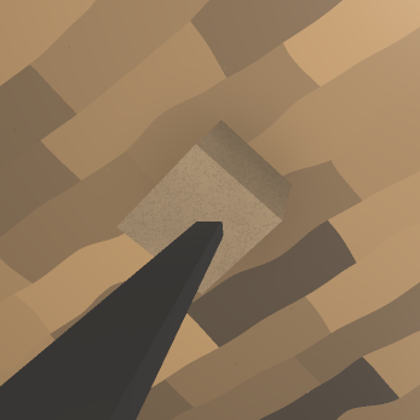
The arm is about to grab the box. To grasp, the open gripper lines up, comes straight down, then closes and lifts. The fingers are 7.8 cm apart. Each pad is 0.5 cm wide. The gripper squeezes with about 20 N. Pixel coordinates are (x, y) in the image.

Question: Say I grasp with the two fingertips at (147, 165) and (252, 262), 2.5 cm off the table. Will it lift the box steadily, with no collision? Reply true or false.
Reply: true
